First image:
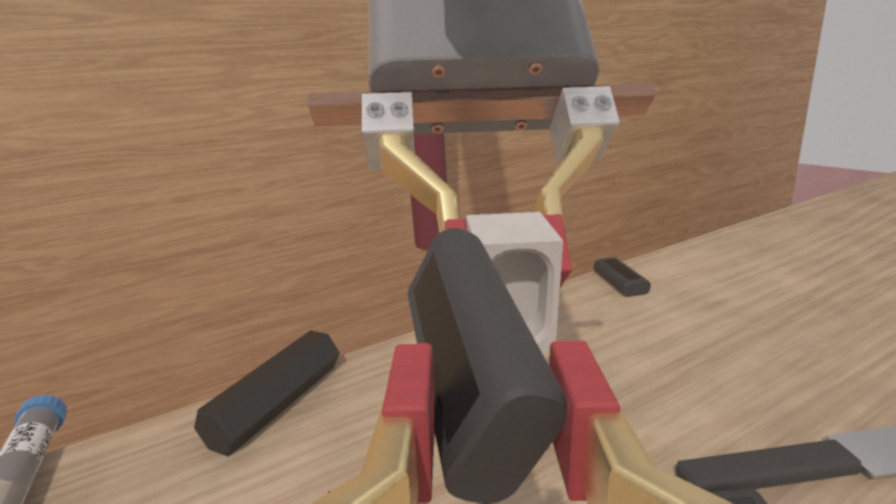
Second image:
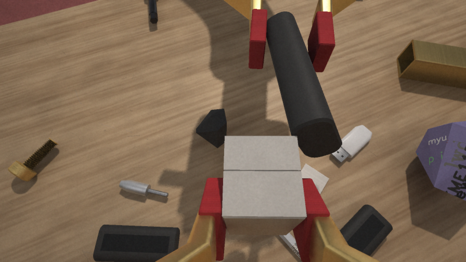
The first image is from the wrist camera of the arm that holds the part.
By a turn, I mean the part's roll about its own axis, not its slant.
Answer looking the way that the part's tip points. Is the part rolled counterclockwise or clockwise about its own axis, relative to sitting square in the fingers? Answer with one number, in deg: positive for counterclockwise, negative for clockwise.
-28

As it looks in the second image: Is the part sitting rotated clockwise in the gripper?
No

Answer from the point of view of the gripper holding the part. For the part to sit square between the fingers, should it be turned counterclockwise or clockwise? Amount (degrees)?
28 degrees counterclockwise

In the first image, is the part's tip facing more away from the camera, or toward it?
Away
